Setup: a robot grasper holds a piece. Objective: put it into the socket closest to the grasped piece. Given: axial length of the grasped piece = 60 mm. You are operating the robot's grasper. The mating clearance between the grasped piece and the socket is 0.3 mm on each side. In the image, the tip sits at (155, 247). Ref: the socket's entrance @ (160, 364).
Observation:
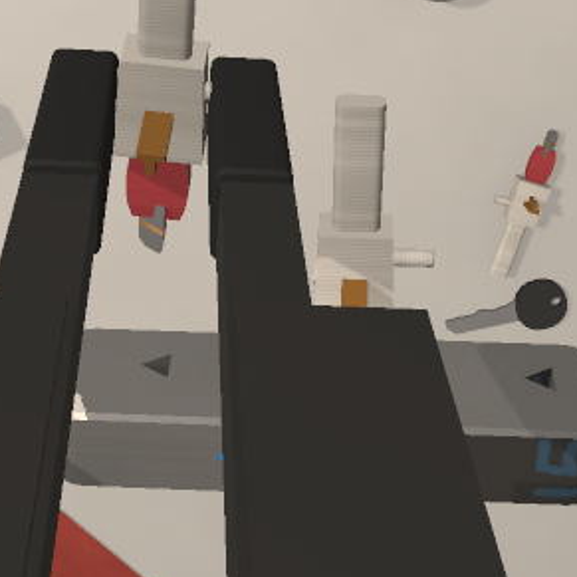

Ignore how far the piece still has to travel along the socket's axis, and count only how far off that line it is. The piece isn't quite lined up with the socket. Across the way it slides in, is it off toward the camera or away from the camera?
toward
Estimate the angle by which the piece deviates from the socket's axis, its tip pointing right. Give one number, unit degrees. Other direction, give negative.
-4.5
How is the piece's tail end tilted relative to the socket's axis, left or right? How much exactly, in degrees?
Right, 4.5°
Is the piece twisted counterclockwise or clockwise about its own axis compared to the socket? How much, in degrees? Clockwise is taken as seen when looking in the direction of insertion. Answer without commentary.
Clockwise, 0.4°
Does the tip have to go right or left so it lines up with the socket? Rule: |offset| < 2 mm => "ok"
ok
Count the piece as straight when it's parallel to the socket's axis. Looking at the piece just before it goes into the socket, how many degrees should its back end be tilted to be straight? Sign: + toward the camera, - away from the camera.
-7.5°
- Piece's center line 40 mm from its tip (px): (165, 36)
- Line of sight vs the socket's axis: 46.5°
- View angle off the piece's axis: 44.0°
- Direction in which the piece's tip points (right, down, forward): [-0.09, 0.77, 0.63]
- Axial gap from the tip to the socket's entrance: 28.2 mm
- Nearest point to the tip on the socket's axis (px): (151, 229)
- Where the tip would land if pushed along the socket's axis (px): (163, 382)
